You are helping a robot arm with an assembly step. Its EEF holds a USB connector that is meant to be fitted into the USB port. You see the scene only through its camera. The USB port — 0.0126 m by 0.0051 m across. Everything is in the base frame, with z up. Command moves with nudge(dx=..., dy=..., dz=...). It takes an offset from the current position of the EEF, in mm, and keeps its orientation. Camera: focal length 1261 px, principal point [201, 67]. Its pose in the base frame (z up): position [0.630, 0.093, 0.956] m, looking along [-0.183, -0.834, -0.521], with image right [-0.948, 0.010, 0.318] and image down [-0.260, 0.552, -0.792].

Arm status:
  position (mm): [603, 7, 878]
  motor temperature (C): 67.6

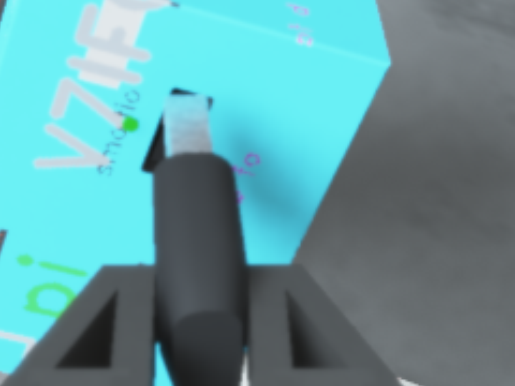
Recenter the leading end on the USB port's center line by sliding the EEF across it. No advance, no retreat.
nudge(dx=0, dy=0, dz=-3)

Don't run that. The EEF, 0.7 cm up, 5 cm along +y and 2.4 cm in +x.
nudge(dx=24, dy=50, dz=7)
